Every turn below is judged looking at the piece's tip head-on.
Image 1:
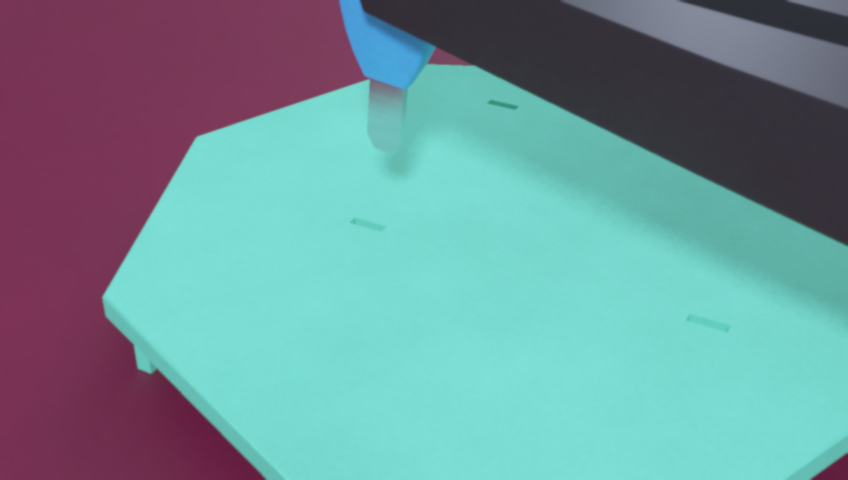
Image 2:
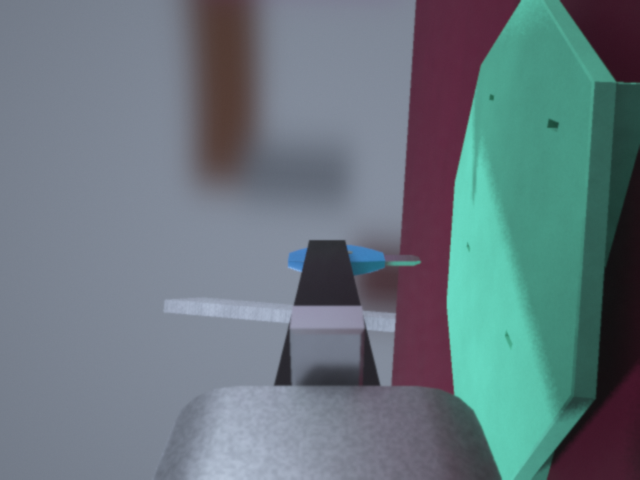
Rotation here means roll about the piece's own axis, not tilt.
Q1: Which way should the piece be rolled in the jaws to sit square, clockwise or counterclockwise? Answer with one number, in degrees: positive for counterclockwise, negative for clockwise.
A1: 2
